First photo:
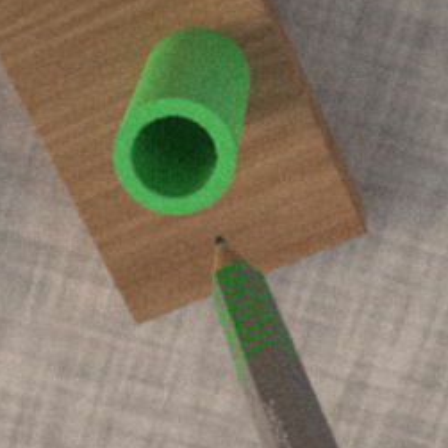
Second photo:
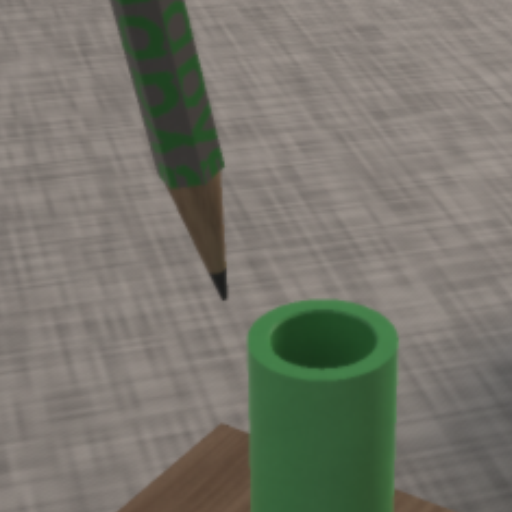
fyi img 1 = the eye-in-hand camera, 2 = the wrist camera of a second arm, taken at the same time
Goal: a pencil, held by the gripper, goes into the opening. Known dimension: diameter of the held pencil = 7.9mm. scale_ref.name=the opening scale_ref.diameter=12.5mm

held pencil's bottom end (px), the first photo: (218, 237)
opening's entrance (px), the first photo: (174, 157)
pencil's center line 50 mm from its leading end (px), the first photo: (276, 386)
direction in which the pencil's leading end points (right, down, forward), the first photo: [-0.17, -0.35, 0.92]
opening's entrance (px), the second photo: (322, 338)
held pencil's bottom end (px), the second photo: (224, 298)
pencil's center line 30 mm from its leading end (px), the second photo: (168, 83)
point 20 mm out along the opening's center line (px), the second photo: (323, 186)
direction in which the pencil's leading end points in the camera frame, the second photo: [0.15, 0.83, 0.54]
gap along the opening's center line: 1.7 mm
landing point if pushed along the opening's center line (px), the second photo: (224, 310)
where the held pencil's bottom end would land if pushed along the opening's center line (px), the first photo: (219, 233)
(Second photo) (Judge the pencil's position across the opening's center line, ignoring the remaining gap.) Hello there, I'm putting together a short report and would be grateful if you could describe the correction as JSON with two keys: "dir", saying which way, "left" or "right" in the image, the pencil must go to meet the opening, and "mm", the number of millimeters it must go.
{"dir": "right", "mm": 11.6}
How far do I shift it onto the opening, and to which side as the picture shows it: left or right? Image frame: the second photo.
11.6 mm to the right
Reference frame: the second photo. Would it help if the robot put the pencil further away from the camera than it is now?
No
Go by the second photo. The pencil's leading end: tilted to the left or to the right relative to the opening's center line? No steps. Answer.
right
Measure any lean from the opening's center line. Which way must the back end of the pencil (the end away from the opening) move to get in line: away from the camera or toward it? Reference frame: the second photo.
Away from the camera
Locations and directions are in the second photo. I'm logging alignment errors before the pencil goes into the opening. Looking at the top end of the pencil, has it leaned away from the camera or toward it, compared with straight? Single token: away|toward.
toward
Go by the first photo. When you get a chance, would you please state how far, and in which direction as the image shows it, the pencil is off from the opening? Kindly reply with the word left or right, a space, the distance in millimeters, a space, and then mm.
right 8.9 mm
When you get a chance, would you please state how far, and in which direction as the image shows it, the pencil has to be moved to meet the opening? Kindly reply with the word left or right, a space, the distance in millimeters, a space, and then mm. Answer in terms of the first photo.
left 8.9 mm
